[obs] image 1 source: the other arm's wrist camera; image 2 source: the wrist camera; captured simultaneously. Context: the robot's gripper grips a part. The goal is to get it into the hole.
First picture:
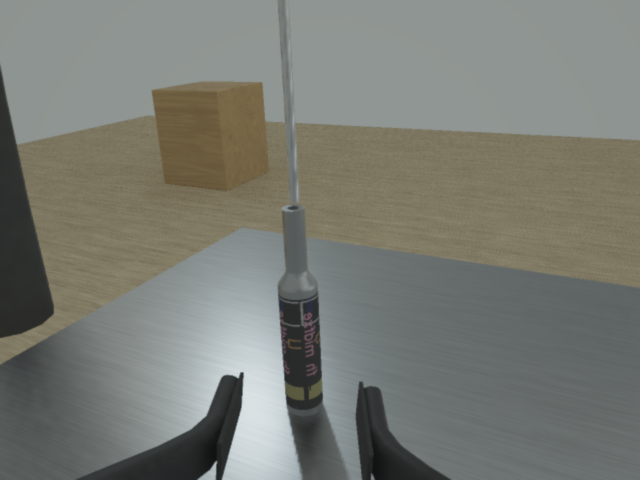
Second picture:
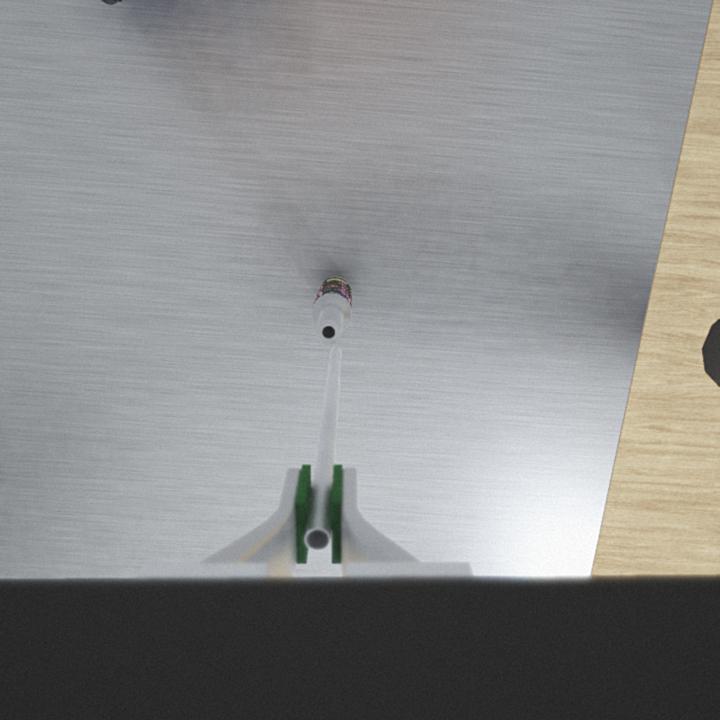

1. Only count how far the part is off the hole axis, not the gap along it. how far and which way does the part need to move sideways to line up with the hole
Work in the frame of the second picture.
2.9 mm left
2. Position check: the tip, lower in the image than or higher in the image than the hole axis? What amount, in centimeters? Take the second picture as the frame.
Lower, 0.81 cm
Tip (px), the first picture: [294, 201]
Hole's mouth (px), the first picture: [293, 208]
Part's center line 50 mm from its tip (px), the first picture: [288, 93]
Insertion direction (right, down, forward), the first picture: [0.04, 0.93, 0.37]
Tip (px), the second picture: [335, 351]
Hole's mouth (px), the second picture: [328, 332]
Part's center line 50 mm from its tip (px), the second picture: [332, 388]
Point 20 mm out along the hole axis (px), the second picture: [326, 343]
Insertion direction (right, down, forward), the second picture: [-0.02, -0.26, 0.96]
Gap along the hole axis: 0.04 cm
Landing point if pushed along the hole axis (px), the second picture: [336, 351]
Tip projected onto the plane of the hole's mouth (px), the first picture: [294, 202]
